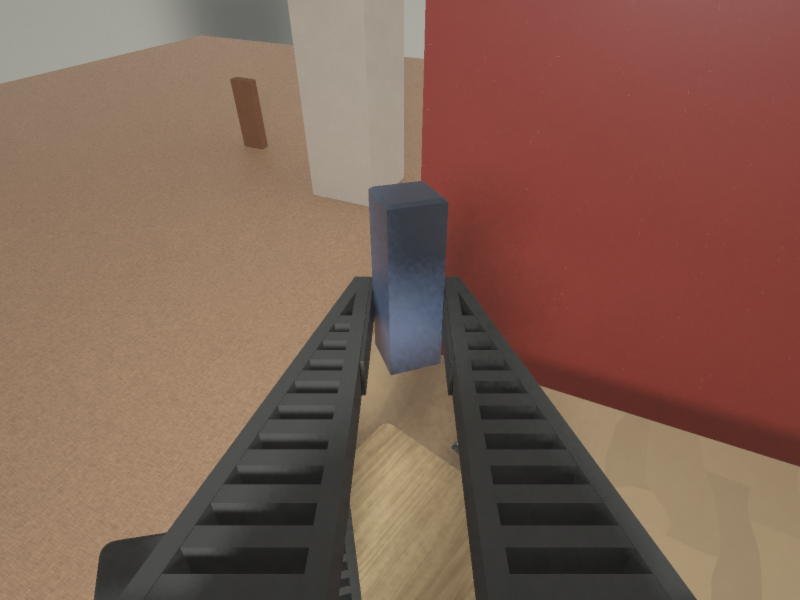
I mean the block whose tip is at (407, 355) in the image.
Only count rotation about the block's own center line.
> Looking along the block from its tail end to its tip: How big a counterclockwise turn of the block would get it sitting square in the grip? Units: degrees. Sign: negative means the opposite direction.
-20
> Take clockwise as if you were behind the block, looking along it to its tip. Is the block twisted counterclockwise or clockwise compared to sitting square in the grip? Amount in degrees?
20° counterclockwise
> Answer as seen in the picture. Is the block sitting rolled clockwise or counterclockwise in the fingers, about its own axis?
Counterclockwise
